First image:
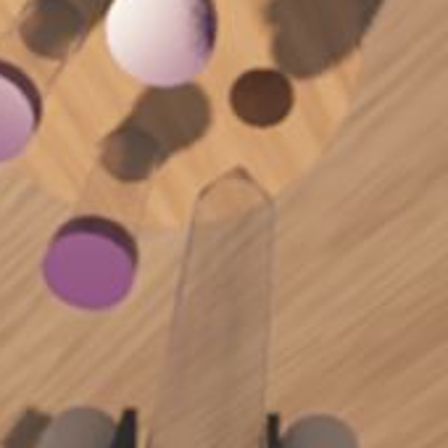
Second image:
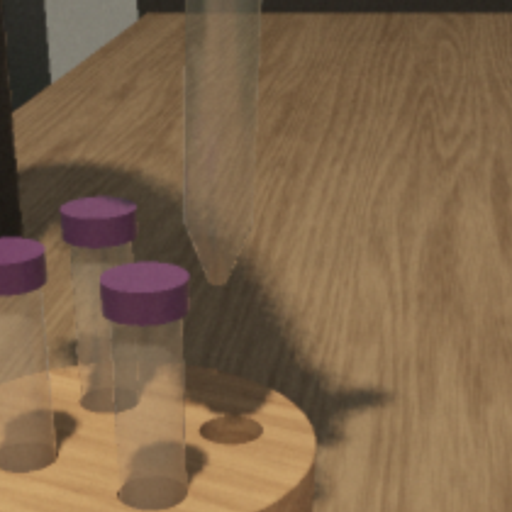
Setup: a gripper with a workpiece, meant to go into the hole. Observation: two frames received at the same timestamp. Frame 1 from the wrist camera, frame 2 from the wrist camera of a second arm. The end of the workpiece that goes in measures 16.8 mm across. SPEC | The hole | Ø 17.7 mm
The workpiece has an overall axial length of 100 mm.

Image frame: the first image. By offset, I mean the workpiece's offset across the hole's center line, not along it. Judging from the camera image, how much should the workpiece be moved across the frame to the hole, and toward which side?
4 mm toward the right
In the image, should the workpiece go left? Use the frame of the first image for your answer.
No
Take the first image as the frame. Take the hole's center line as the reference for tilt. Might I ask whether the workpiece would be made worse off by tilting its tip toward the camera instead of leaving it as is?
Yes
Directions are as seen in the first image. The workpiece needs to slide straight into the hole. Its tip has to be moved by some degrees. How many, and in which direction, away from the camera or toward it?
4 degrees, away from the camera.
